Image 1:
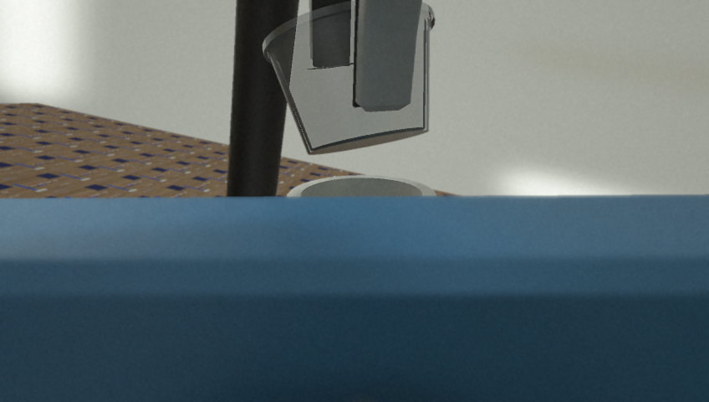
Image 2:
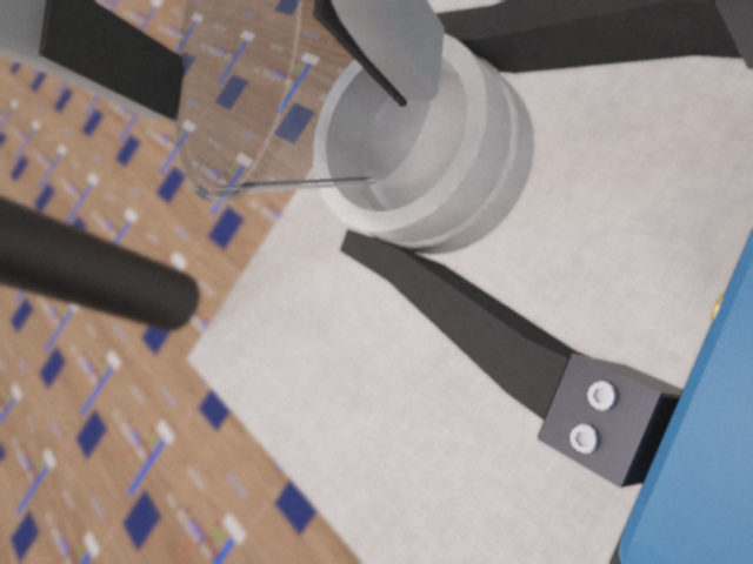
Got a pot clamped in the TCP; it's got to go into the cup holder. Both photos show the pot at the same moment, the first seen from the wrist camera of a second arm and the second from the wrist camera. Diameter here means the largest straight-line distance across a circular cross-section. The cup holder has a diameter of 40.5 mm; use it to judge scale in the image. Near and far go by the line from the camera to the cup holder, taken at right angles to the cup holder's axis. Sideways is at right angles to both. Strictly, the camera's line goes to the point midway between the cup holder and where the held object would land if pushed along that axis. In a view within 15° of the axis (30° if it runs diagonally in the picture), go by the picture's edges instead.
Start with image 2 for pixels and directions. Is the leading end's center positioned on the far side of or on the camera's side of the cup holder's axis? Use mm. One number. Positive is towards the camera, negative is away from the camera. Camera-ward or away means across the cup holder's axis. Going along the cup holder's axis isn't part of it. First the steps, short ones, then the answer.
Image 2: leading end at (371, 95), cup holder at (390, 129)
Image 1: leading end at (368, 143), cup holder at (361, 192)
Let g be the gap along the axis, d the offset away from image 2's camera, and s the offset downward in image 2
s ≈ -3.8 mm
In image 2 it looks 6.9 mm out along the axis: 0.65 g + 0.76 d + 0.02 s = 6.9
In image 1 it looks 15.2 mm out along the axis: 0.96 g + 0.27 d + 0.07 s = 15.2
Solving: g = 17.8 mm, d = -6.1 mm
Answer: 6.1
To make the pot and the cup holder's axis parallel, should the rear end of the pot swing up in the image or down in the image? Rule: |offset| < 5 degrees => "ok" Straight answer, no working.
Up
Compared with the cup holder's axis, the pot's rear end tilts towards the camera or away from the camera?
Away
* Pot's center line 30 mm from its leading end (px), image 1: (349, 44)
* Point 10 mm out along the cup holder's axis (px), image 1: (361, 163)
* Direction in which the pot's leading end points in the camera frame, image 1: [0.19, 0.98, 0.06]
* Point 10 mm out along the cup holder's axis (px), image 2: (366, 114)
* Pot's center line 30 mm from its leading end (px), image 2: (237, 56)
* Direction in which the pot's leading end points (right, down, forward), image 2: [0.78, 0.03, 0.62]
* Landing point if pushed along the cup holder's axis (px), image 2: (415, 125)
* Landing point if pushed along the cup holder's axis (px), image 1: (368, 198)
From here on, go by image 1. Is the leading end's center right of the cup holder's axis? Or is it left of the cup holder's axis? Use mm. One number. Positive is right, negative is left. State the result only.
2.2
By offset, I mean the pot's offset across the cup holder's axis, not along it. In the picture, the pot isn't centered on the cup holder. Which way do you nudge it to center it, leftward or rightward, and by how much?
Leftward, 2.2 mm
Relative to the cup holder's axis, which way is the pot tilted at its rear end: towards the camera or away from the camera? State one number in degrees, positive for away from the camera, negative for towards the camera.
13
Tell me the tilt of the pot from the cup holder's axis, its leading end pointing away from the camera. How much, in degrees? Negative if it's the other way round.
-13
